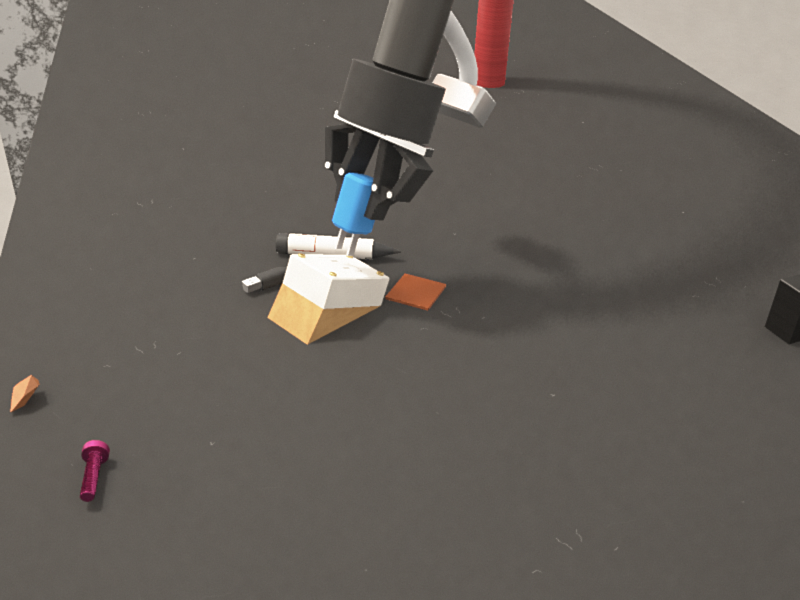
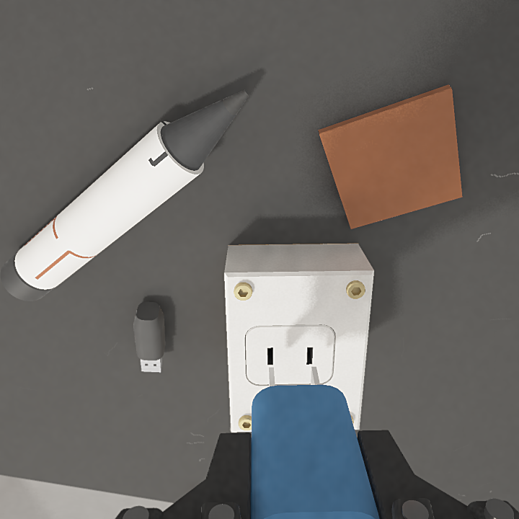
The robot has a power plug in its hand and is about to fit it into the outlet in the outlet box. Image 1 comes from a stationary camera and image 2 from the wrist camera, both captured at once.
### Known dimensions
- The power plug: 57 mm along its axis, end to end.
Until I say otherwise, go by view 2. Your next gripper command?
It's lined up and straight, so push it straight in.
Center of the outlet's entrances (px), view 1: (340, 264)
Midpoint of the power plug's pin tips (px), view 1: (343, 252)
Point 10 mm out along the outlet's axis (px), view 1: (344, 251)
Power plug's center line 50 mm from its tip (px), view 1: (363, 187)
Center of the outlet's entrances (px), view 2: (290, 356)
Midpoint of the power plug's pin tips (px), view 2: (292, 374)
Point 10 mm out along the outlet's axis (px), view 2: (292, 375)
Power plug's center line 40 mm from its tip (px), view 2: (306, 490)
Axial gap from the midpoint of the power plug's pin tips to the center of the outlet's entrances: 9.5 mm
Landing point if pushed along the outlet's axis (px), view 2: (289, 356)
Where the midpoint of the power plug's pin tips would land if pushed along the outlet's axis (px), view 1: (340, 264)
